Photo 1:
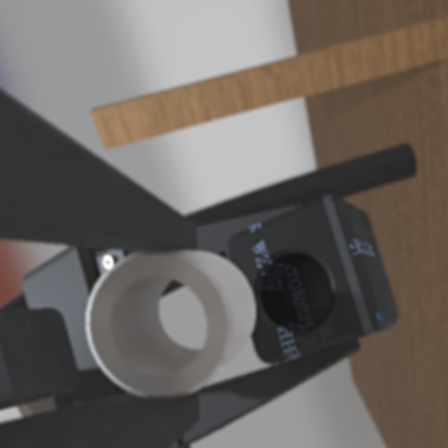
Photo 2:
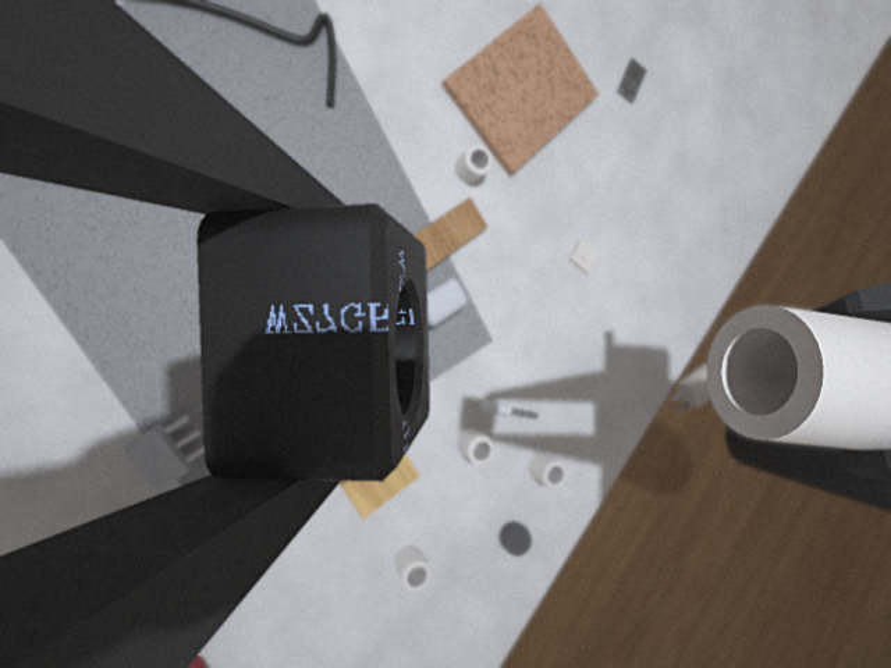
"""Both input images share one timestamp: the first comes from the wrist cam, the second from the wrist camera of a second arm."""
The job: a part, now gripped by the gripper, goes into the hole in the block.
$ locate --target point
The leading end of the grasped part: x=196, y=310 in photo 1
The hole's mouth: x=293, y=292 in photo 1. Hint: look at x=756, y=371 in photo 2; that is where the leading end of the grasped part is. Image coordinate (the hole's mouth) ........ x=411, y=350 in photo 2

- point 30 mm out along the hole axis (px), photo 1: x=249, y=292
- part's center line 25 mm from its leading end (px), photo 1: x=158, y=326
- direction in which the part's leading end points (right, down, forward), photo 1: [0.06, -0.12, 0.99]
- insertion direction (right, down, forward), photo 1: [0.36, -0.05, 0.93]
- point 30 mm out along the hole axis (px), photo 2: x=573, y=348
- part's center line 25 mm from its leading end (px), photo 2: x=872, y=385
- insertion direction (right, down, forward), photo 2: [-0.99, 0.02, 0.12]
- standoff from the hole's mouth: 62.1 mm
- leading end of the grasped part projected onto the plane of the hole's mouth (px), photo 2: x=414, y=373
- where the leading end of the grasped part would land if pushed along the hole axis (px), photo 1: x=305, y=304
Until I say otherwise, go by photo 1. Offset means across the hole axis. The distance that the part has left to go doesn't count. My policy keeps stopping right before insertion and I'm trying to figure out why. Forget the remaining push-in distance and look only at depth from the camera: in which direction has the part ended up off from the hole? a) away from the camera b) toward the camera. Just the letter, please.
b
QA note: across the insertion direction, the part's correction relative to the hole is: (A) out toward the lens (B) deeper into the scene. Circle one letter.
B
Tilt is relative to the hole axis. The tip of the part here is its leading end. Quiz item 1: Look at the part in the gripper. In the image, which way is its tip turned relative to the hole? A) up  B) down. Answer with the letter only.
A
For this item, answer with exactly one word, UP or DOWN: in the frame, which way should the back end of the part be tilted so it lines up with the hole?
UP
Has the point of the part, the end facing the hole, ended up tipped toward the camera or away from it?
Away from it
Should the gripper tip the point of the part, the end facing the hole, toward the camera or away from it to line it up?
Toward the camera
